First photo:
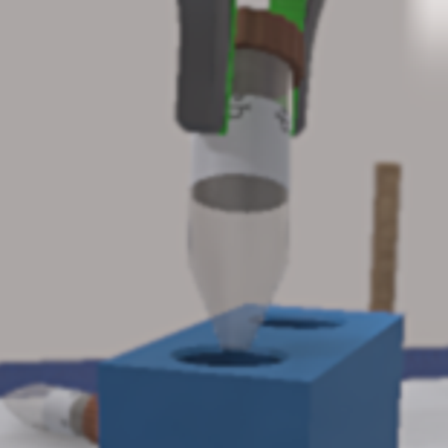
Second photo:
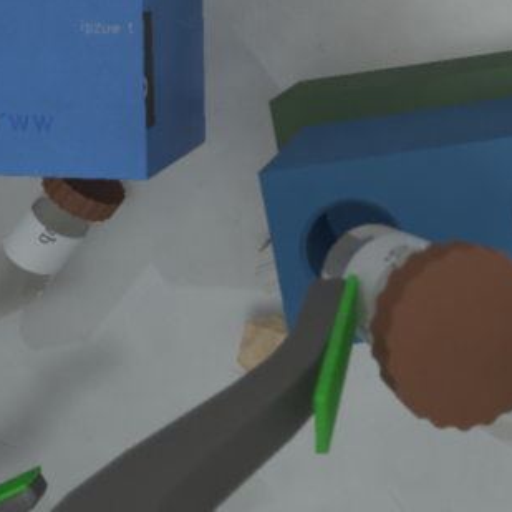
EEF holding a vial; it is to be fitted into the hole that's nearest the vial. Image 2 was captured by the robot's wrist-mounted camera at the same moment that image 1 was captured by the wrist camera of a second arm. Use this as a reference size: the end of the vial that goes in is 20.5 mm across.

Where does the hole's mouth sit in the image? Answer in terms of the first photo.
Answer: (230, 355)

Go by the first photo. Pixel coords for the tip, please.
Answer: (235, 350)

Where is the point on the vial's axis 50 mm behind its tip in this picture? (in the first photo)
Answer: (241, 116)

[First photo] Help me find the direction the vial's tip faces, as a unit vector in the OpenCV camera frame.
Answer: [-0.02, 0.99, -0.15]

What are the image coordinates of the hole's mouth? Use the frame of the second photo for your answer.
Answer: (353, 251)

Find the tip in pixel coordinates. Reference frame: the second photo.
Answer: (347, 260)

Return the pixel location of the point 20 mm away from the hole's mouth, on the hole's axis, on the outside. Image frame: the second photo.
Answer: (340, 287)

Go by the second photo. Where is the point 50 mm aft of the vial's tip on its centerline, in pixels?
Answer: (428, 310)

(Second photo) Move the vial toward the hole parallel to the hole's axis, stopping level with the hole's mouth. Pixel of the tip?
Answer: (348, 258)

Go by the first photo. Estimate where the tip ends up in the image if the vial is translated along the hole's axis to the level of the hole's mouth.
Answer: (235, 357)

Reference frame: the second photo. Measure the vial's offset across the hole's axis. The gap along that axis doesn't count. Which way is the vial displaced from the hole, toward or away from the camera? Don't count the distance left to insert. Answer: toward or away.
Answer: away

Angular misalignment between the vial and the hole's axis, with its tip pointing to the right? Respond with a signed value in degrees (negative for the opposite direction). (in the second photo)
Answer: -18

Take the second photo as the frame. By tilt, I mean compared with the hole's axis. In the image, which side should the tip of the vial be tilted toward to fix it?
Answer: Right

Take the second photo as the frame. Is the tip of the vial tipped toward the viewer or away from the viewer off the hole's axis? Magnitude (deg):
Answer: away, 18°

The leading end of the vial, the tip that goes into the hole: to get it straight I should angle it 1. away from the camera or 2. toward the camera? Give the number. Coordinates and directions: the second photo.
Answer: 2

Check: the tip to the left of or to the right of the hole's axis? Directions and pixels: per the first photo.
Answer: right

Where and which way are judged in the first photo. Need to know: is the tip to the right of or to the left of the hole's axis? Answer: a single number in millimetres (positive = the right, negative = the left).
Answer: 1.0
